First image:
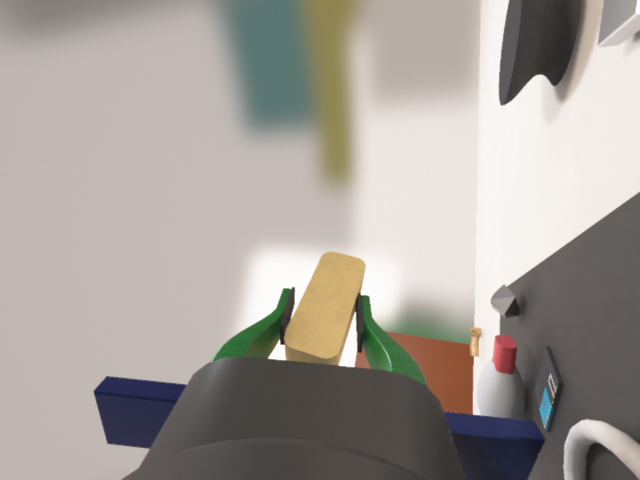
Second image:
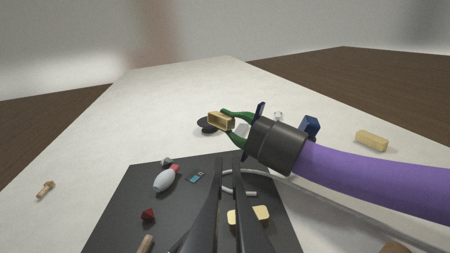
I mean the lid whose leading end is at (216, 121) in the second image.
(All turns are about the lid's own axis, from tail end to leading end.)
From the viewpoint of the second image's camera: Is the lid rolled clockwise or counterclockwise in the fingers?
counterclockwise
